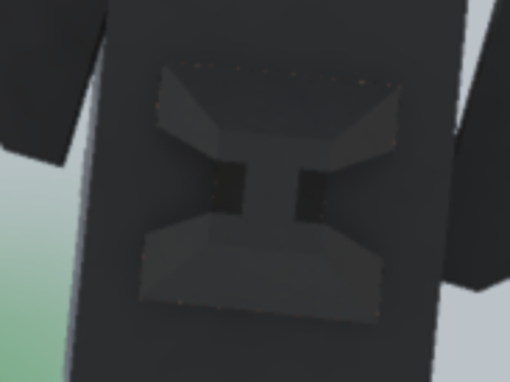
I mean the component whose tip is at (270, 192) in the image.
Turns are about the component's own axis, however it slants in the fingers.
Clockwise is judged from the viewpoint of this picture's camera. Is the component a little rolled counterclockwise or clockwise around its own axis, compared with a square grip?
Counterclockwise
